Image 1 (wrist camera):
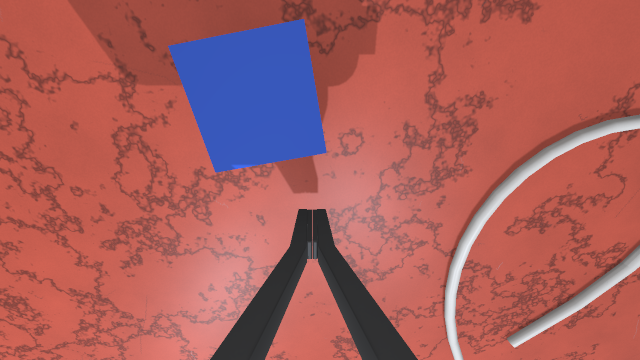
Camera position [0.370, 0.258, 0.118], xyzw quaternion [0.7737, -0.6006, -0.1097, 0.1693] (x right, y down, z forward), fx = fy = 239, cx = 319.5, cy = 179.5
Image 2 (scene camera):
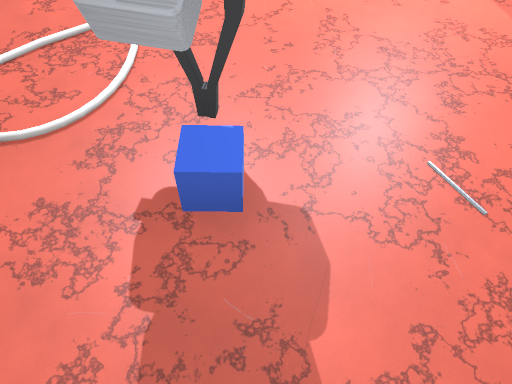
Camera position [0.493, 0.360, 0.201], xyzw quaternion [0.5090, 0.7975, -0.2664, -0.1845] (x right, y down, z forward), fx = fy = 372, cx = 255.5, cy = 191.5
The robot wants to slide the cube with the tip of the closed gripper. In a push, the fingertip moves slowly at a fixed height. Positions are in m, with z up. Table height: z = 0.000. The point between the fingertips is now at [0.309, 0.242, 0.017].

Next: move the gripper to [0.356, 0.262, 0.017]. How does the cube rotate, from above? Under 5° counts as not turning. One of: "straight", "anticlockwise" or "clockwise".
anticlockwise

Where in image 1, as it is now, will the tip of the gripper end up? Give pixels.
[294, 111]

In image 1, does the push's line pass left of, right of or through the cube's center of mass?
Right of it
